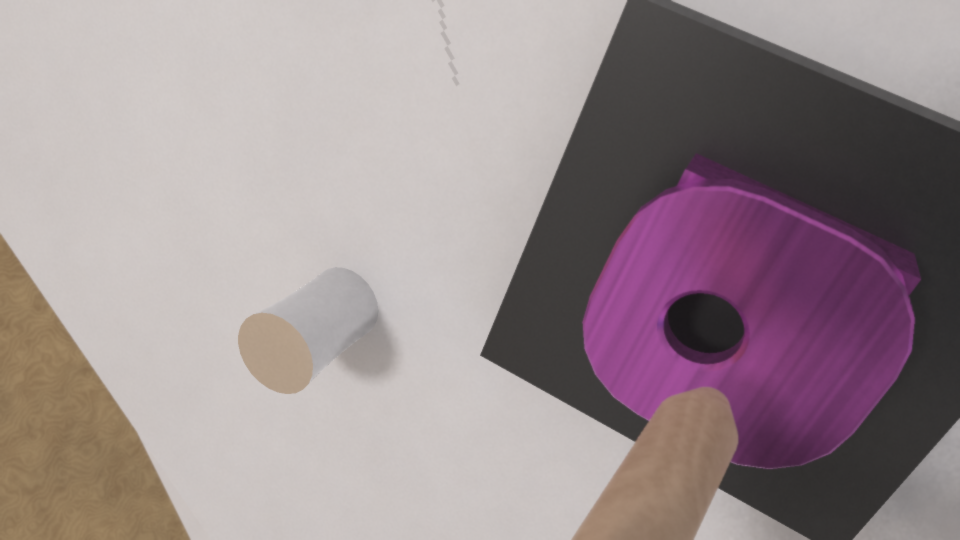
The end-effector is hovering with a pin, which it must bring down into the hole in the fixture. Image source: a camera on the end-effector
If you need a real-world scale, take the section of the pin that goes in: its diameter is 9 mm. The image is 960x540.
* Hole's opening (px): (702, 331)
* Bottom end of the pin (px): (709, 404)
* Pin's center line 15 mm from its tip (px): (666, 482)
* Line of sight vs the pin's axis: 35.9°
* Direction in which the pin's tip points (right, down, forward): [0.52, -0.38, 0.76]
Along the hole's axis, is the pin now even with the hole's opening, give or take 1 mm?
No
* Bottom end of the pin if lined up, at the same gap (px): (685, 380)
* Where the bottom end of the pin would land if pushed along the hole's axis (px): (723, 352)
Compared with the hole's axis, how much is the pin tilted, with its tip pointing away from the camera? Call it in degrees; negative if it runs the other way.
-3.6
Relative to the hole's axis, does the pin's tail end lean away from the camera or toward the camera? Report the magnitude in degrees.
3.6° away
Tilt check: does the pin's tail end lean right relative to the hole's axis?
No
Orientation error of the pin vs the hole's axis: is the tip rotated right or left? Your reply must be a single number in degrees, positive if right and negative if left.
7.7
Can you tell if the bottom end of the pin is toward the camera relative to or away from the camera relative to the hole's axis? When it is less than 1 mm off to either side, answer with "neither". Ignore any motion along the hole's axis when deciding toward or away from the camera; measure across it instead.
Away
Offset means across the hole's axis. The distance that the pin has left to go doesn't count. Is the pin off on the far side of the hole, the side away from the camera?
Yes
